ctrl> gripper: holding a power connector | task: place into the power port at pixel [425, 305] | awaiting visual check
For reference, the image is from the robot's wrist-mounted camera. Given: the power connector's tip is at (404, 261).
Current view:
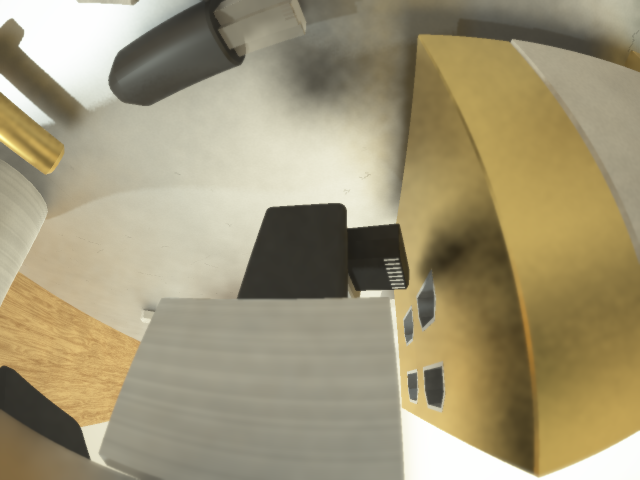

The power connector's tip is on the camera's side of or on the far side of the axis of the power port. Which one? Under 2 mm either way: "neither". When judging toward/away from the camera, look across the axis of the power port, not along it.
far side
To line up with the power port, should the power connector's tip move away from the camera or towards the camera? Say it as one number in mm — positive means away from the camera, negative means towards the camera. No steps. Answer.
-5
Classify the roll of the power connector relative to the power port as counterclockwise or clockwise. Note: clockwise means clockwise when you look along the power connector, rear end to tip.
counterclockwise
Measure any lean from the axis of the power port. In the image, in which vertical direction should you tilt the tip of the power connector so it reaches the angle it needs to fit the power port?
Up
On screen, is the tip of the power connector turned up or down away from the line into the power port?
down
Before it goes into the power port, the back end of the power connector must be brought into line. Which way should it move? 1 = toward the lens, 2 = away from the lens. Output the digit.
1
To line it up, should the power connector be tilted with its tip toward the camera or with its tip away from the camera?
Tilt it 16.7° with its tip away from the camera.
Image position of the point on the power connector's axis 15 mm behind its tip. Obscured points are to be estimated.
(349, 264)
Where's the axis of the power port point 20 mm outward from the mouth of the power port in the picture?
(343, 311)
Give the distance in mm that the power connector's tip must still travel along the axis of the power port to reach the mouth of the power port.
4 mm
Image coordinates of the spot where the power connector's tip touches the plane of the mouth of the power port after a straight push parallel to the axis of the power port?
(418, 260)
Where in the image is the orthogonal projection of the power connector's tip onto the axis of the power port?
(410, 306)
